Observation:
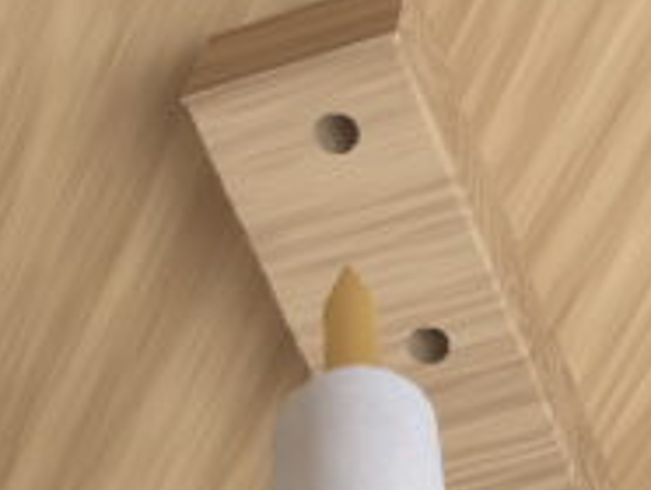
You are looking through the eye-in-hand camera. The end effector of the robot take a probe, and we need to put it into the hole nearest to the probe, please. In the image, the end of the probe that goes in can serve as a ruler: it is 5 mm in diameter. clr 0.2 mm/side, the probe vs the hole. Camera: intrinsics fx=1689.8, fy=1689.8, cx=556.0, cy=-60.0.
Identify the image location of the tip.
(348, 267)
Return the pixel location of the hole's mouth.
(336, 133)
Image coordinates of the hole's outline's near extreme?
(341, 113)
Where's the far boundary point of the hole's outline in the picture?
(331, 154)
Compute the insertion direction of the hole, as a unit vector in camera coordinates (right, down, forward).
[0.00, -0.36, 0.93]
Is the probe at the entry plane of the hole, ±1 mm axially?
no
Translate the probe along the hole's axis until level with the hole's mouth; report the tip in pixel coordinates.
(380, 116)
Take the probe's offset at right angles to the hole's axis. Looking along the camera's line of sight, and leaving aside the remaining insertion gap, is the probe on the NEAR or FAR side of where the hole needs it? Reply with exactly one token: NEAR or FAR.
NEAR
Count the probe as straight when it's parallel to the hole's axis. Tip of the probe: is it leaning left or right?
Left.
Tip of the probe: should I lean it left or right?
Right.
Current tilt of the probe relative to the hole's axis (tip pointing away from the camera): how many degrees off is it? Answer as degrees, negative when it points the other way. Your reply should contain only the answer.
2
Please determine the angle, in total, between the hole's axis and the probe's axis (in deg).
8
